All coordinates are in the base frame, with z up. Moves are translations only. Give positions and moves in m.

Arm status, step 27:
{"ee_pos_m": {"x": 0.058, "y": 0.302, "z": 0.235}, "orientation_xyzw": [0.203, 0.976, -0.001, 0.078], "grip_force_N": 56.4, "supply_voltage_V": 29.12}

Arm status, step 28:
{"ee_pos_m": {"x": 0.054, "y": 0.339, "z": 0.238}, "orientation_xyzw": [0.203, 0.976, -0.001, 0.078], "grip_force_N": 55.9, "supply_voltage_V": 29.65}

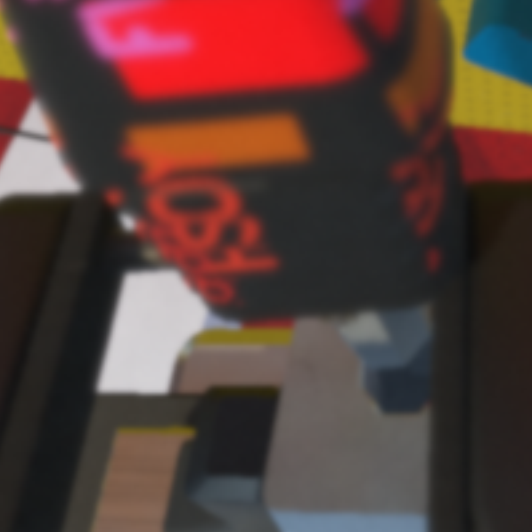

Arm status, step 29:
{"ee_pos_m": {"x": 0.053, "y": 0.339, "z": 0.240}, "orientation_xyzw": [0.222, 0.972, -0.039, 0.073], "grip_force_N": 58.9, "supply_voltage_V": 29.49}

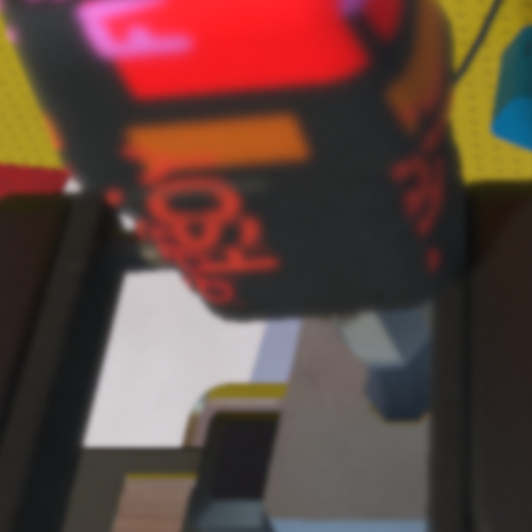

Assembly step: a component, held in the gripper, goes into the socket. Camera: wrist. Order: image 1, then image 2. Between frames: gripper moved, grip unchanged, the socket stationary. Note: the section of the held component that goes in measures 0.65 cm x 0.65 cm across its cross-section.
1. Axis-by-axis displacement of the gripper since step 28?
{"x": -0.001, "y": 0.000, "z": 0.002}
